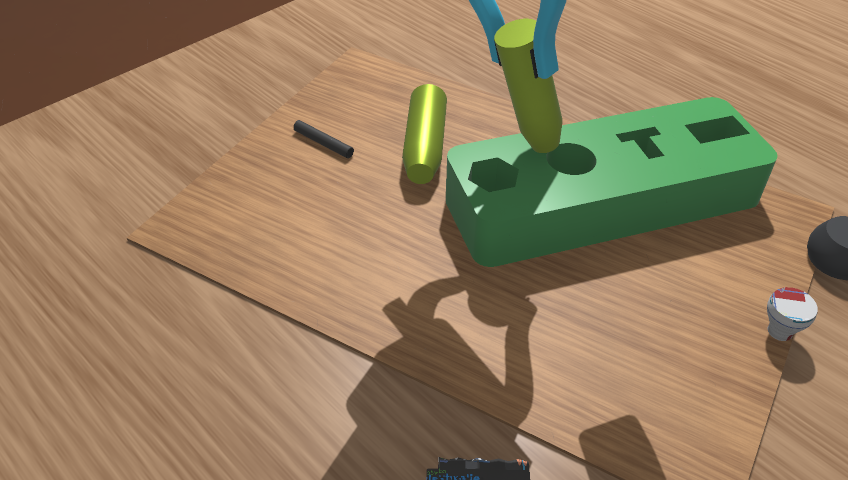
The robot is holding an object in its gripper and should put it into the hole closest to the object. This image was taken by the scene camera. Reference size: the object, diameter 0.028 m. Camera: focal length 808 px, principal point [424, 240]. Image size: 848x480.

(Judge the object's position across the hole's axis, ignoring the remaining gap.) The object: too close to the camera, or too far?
Too far
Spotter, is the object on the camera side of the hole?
No
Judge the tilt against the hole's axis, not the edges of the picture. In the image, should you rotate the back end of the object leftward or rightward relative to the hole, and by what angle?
Rightward, 17°
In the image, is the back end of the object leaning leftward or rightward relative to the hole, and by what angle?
Leftward, 17°
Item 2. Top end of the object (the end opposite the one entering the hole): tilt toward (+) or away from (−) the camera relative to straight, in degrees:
5°
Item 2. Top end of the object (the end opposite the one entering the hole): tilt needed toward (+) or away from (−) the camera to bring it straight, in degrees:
-5°
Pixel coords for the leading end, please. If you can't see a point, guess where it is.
[545, 143]
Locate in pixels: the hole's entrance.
[571, 158]
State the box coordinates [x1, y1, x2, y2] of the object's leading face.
[531, 134, 559, 153]
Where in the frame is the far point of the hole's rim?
[573, 143]
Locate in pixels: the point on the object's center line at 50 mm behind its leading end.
[530, 83]
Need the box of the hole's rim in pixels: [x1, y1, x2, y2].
[546, 143, 596, 174]
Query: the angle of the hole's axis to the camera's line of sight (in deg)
51 deg
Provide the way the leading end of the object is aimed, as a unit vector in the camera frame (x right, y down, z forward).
[0.29, 0.66, 0.70]
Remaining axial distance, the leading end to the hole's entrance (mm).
5 mm
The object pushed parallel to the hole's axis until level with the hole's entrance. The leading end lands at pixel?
[544, 149]
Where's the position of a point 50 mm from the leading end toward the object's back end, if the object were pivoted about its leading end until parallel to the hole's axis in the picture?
[555, 79]
